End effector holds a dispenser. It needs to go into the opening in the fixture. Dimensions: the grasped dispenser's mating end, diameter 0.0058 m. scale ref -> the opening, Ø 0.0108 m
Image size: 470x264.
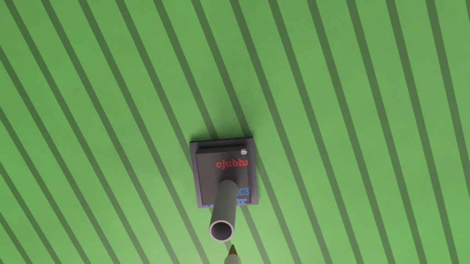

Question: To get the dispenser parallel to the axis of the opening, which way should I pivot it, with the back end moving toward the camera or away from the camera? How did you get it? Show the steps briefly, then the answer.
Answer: If it were straight, the dispenser would be seen about 35° from end-on
It's seen about 15° from end-on
Its back end leans 35 - 15 = 20° toward the camera, so its tip points away from the camera
Answer: Away
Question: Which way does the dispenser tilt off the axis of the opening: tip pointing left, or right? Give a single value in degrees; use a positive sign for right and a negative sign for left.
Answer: -1
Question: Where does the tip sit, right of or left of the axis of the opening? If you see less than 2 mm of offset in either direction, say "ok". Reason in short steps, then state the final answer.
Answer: Tip at (232, 245), opening at (221, 231)
Gap along the axis ≈ 9.7 mm
Pushed straight in, it lands at (233, 233)
Its miss has a component of 12.5 px right
Scale that way ≈ 1.95 px/mm
Offset = 12.5 / 1.95 = 6.4 mm
Answer: Right
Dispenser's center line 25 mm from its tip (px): (232, 262)
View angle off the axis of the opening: 33 degrees
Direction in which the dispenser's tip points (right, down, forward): [-0.01, 0.08, 1.00]
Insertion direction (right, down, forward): [0.03, -0.27, 0.96]
